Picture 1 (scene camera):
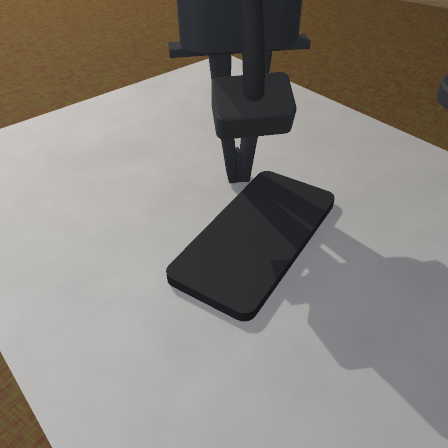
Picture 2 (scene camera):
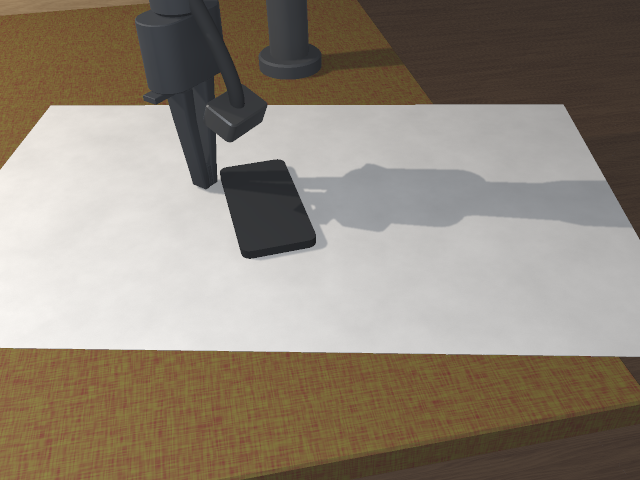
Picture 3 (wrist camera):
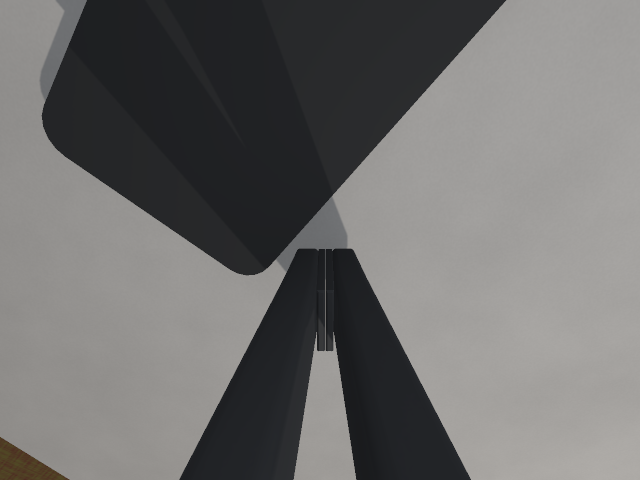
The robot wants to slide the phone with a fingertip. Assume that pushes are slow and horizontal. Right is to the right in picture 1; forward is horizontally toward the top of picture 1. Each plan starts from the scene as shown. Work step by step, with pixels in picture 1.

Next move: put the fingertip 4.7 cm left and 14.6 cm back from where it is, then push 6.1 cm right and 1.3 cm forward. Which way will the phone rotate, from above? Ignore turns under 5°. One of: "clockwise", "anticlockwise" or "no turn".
Center of mass: (257, 234)
Path: (172, 304) to (261, 288)
Looking along the push, its line passes 5.3 cm right of the center of mass.
Pushing on the right turns it counterclockwise.
Answer: anticlockwise

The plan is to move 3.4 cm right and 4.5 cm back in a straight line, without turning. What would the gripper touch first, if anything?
Path of the gripper's tip: (237, 176) to (280, 207)
Height above the table: 0.4 cm to 0.4 cm
After 0.4 cm, a finger hits the phone at (253, 179).
Answer: The phone

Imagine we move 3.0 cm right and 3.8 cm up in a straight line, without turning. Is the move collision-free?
Path of the gripper's tip: (237, 176) to (272, 139)
Height above the table: 0.4 cm to 4.2 cm
Nothing is in the way.
Answer: Yes.
